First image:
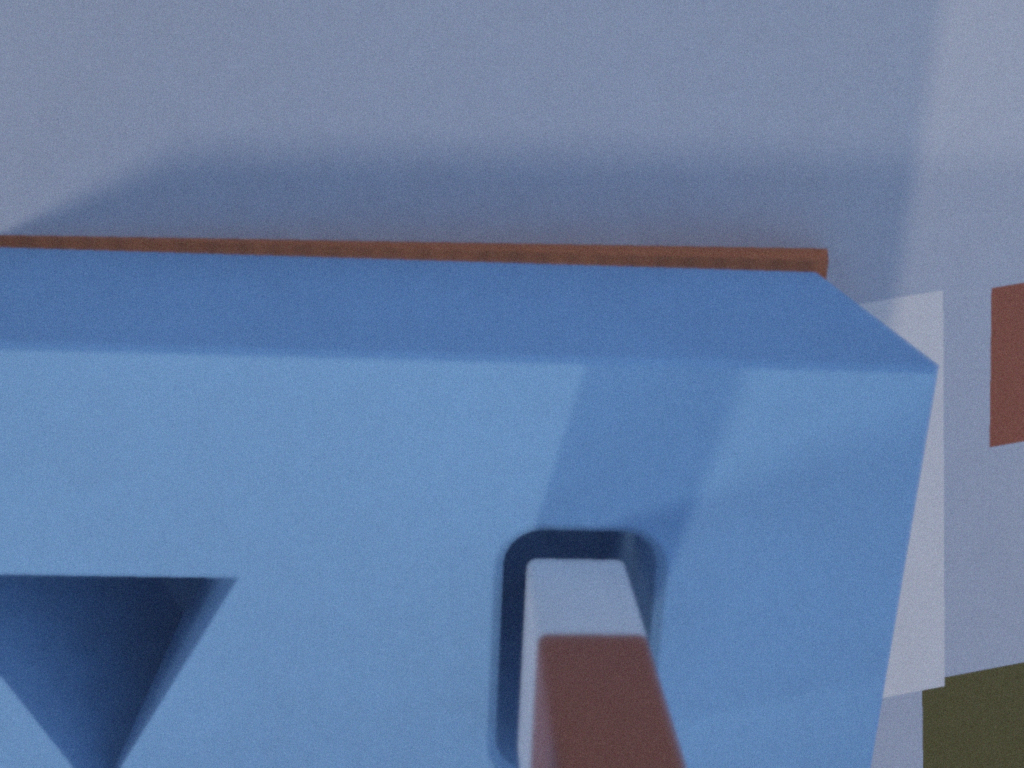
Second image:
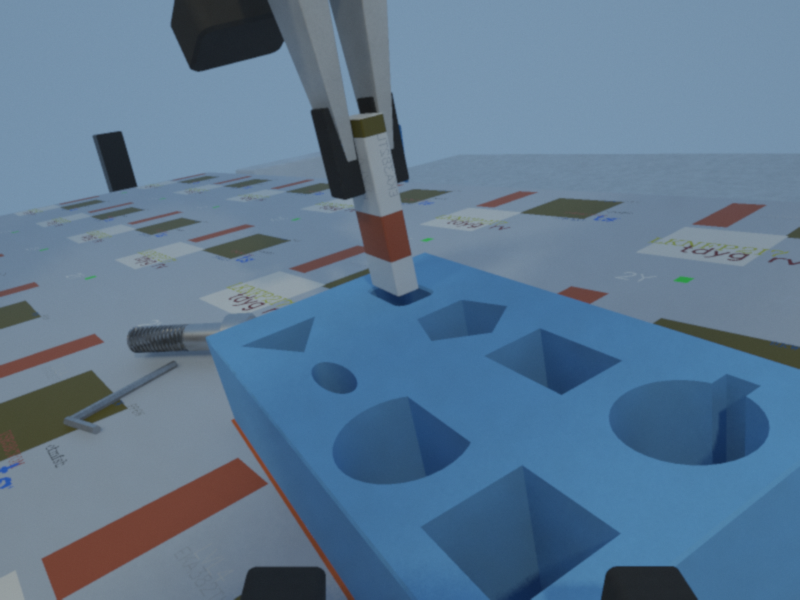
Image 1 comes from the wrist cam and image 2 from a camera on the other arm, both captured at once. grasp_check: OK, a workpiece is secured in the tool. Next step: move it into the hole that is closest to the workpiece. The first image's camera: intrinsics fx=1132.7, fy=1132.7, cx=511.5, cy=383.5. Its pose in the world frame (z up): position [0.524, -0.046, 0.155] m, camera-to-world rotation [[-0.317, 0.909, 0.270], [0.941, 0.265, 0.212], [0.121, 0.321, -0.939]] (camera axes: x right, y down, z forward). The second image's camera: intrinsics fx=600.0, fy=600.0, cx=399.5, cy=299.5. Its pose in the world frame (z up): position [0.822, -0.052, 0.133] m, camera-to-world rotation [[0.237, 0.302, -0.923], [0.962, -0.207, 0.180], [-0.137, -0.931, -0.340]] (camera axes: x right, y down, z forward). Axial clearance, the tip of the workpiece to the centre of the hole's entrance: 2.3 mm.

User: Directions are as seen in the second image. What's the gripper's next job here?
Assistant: It's lined up and straight, so push it straight in.
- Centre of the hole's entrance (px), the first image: (575, 659)
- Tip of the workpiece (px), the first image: (569, 658)
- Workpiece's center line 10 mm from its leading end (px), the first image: (579, 713)
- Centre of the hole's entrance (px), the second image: (399, 291)
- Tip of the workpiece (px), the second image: (395, 286)
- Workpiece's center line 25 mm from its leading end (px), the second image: (382, 231)
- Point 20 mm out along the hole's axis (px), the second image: (389, 247)
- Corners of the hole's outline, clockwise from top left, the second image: (366, 290), (398, 277), (434, 292), (400, 306)
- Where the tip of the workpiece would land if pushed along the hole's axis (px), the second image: (396, 291)
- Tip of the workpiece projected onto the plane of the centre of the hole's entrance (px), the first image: (567, 647)
